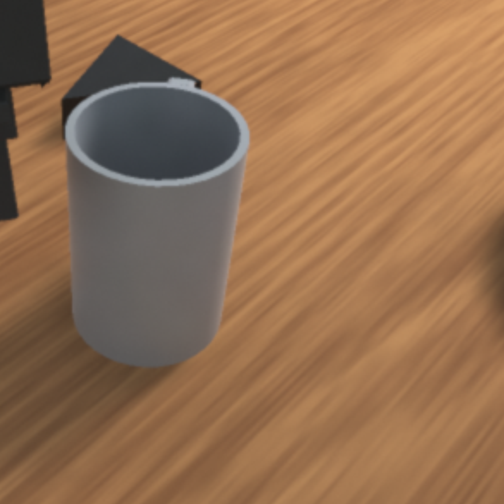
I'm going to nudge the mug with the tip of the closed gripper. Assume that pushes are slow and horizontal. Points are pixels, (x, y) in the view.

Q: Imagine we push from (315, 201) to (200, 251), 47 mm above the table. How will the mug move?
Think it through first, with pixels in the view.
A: In the view, it goes mostly left.
The center of mass is at (153, 230).
The push's line passes below the center of mass.
Pushing left, below the center of mass, turns it clockwise.
Answer: It slides, and turns clockwise by about 20° (seen from above).
